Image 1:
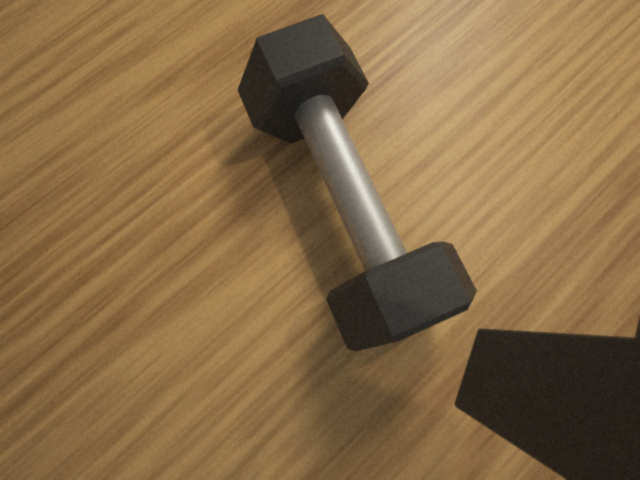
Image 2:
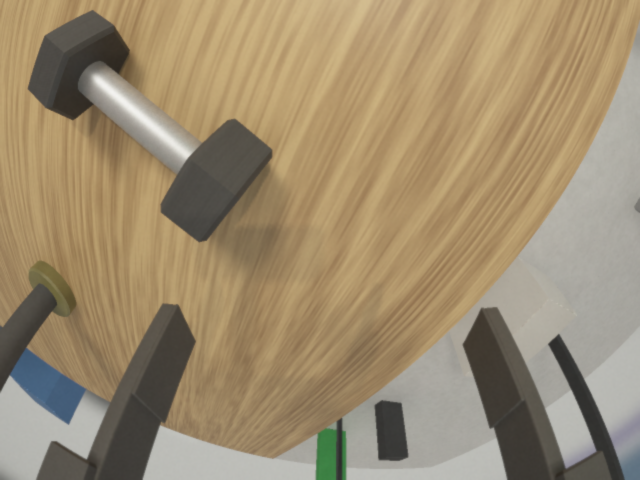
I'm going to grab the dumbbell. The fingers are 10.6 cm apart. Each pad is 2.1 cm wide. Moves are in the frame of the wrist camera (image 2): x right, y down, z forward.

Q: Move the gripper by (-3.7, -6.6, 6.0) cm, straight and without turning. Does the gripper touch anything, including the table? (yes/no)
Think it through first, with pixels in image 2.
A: Path of the gripper's tip: (329, 333) to (260, 179)
Height above the table: 11.8 cm to 3.3 cm
After 6.2 cm, a finger hits the dumbbell at (181, 228).
Answer: yes

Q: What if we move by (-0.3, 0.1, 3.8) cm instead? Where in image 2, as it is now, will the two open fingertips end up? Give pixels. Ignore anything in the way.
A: (214, 304) and (427, 308)

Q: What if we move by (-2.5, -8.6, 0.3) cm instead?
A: (148, 114) and (403, 97)
